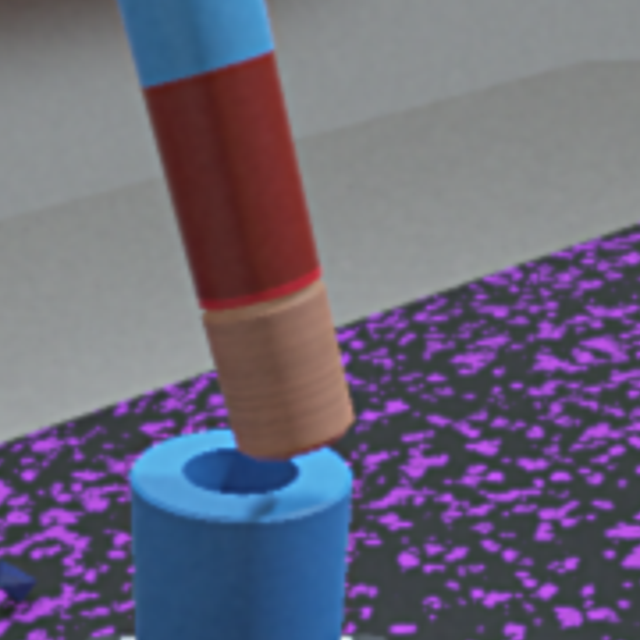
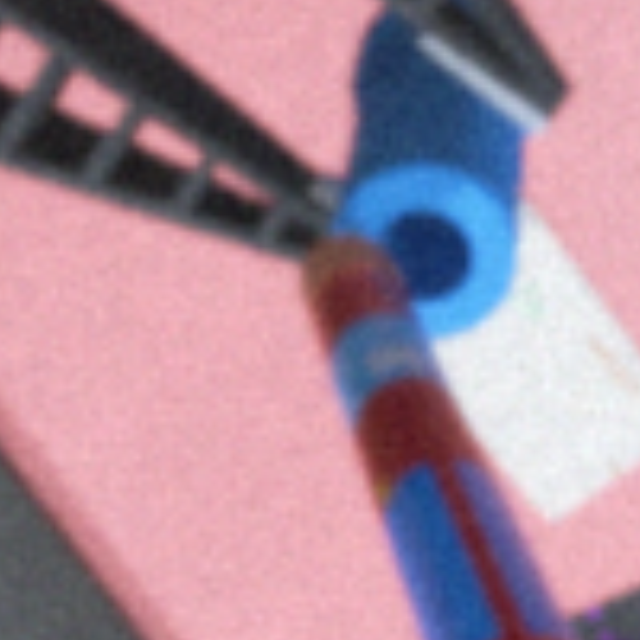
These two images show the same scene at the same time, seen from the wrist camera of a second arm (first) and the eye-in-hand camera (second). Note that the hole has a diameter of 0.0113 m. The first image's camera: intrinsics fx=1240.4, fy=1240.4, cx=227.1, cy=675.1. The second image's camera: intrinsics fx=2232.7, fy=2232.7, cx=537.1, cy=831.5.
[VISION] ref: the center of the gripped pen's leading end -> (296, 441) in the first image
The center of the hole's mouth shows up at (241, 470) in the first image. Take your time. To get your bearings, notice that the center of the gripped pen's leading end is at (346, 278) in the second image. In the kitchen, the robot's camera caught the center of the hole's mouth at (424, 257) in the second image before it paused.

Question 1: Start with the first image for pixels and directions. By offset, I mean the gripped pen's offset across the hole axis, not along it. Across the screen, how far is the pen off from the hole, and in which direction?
5.0 mm to the right
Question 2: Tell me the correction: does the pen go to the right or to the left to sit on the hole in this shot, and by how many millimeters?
To the left, 5.0 millimeters
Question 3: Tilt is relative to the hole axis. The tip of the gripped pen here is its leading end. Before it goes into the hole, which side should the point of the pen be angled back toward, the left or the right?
It should be angled back toward the left.
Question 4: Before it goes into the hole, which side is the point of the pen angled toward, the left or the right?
It's angled toward the right.
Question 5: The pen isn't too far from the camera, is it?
No, it isn't.
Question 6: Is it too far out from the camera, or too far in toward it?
Too far in toward the camera, 6.5 mm.
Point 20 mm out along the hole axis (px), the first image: (245, 256)
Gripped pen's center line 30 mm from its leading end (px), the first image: (209, 78)
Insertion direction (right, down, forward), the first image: [-0.01, 0.84, 0.54]
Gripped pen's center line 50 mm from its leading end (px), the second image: (411, 434)
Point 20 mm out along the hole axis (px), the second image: (413, 342)
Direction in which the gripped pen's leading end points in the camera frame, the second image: [-0.19, -0.49, 0.85]
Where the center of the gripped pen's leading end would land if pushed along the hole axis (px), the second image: (350, 255)
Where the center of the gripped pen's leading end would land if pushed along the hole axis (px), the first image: (293, 500)
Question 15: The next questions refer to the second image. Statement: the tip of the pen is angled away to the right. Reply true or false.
false
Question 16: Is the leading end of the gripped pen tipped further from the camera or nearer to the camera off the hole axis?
Further
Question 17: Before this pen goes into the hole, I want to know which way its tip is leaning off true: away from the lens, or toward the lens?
Away from the lens
